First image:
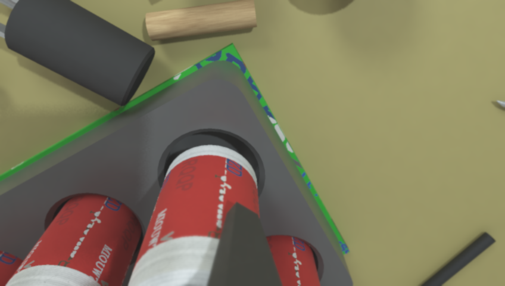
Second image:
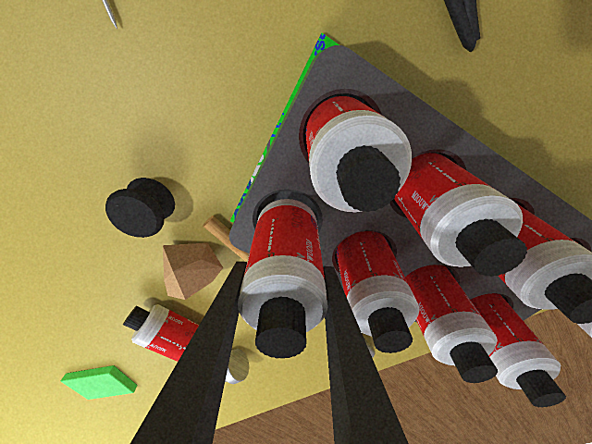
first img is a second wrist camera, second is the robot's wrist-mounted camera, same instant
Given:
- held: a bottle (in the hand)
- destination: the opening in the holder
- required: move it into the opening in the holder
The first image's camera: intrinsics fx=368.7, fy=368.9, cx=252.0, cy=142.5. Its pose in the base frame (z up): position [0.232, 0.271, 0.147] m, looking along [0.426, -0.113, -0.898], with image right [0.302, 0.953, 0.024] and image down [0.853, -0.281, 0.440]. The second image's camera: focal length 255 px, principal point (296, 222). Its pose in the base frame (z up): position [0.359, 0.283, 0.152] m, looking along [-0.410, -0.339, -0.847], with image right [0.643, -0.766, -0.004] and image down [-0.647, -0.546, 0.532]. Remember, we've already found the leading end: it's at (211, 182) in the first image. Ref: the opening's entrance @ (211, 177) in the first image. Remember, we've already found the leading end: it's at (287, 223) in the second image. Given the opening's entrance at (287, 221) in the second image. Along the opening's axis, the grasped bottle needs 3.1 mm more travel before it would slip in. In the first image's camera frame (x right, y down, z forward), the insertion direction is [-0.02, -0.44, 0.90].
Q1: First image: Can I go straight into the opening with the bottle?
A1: Yes. It's lined up and straight, so guide it straight in.
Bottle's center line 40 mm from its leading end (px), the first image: (201, 264)
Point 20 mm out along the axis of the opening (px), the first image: (206, 210)
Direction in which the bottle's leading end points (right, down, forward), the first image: [-0.03, -0.45, 0.89]
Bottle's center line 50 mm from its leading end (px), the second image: (283, 292)
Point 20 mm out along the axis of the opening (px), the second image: (286, 242)
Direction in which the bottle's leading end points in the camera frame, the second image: [0.00, -0.52, 0.85]
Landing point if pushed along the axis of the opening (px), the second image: (287, 220)
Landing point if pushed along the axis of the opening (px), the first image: (212, 178)
